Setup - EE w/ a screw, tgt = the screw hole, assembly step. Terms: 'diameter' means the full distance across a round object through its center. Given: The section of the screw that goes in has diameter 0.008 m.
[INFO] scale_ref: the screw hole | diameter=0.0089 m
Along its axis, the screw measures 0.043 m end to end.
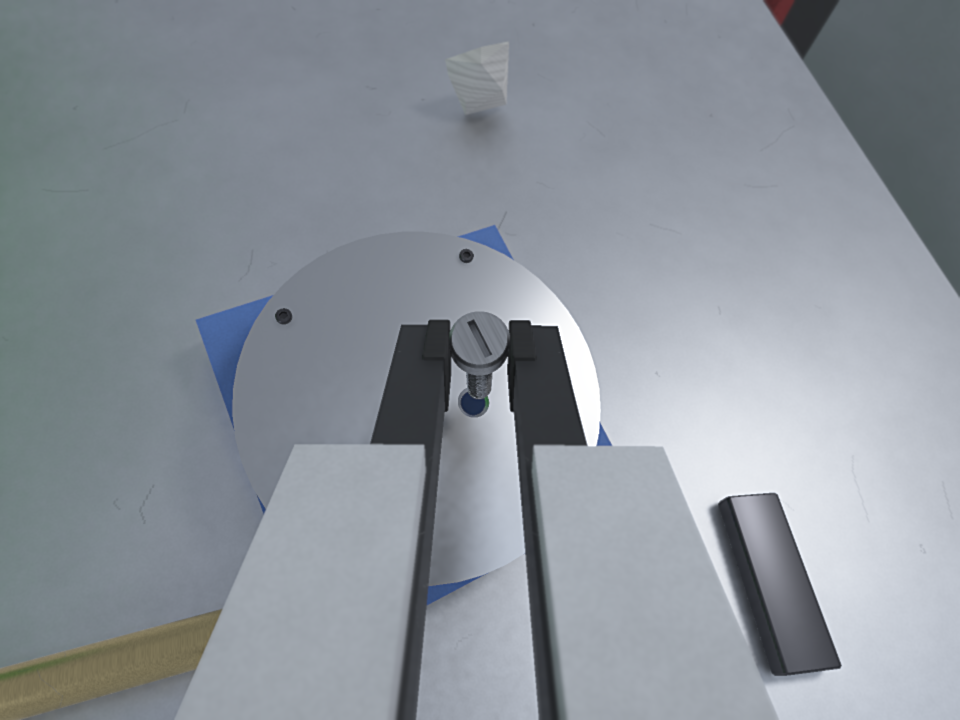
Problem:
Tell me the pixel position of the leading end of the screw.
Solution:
(479,387)
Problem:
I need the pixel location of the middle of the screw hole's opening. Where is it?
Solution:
(473,402)
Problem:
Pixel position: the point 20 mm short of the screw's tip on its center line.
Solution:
(479,367)
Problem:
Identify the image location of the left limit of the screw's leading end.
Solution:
(467,387)
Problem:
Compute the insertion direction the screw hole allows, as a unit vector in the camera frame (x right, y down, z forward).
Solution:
[-0.18, 0.35, 0.92]
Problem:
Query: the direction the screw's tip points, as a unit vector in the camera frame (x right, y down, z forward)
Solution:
[0.00, 0.34, 0.94]
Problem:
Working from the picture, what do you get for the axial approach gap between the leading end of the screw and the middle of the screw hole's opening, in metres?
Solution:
0.0180
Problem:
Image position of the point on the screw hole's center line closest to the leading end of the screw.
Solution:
(483,387)
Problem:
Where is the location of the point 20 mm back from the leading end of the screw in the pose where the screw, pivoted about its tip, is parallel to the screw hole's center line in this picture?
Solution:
(491,367)
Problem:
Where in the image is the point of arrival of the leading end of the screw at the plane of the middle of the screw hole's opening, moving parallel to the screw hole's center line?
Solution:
(469,402)
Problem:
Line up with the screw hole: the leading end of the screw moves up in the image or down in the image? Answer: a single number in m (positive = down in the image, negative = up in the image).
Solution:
-0.0002
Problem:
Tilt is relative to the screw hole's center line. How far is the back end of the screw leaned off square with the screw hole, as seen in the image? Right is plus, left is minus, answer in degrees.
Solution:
-10°
